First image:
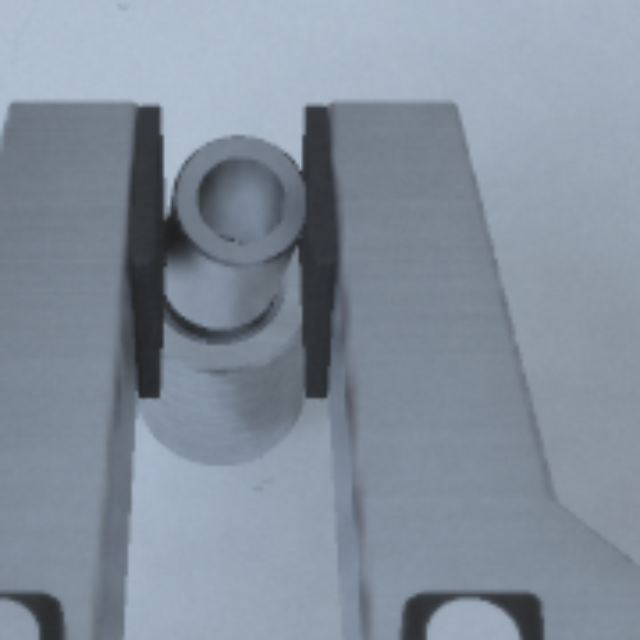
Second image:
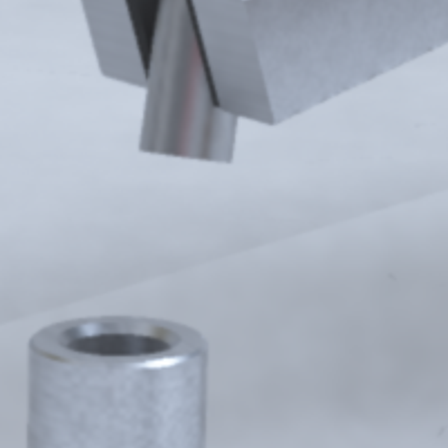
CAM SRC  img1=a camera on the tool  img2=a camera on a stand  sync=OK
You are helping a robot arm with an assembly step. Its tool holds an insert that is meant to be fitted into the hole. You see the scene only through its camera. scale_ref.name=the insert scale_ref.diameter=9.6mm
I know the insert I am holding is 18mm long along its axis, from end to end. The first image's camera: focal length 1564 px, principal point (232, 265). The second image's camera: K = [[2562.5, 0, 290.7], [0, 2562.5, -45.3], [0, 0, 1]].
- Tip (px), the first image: (219, 270)
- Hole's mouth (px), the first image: (218, 283)
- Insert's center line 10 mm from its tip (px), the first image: (230, 235)
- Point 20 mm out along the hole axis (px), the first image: (216, 173)
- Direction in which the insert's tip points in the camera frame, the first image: [-0.09, 0.27, 0.96]
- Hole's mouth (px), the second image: (118, 338)
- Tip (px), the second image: (185, 156)
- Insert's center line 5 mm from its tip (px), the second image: (191, 108)
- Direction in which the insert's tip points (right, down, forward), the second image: [-0.13, 0.99, -0.06]
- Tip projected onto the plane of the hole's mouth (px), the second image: (181, 327)
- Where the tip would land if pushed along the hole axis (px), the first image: (221, 360)

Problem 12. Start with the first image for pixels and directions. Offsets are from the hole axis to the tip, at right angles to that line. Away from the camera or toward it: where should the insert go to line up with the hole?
Away from it

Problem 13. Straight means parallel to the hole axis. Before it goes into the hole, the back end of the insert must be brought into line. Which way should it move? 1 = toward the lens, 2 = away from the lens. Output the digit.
2

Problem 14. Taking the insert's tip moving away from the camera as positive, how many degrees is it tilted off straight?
12°

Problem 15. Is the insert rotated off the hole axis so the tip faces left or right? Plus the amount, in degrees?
5° left

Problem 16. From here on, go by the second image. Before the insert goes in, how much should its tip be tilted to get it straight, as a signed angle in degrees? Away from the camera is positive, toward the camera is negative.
+11°

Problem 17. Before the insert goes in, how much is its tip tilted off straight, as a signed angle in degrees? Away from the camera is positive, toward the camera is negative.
-11°
